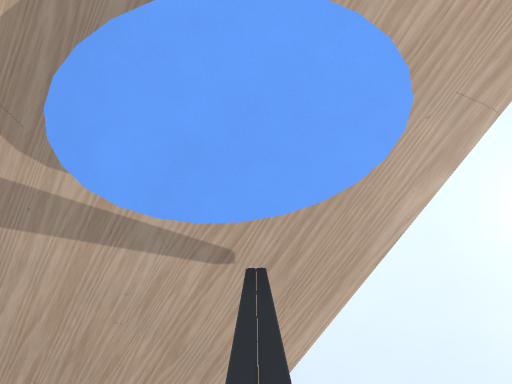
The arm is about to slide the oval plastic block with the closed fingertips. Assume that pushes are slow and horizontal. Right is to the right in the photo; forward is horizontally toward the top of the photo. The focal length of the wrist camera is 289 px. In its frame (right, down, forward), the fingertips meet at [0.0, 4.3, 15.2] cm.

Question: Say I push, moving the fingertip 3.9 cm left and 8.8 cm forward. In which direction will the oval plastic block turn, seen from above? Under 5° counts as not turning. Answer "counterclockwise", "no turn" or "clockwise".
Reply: clockwise

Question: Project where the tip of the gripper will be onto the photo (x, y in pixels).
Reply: [164, 98]

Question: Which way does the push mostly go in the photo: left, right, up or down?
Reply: up

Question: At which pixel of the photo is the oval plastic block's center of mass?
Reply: [229, 117]

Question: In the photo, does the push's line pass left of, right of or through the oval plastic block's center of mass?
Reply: Left of it
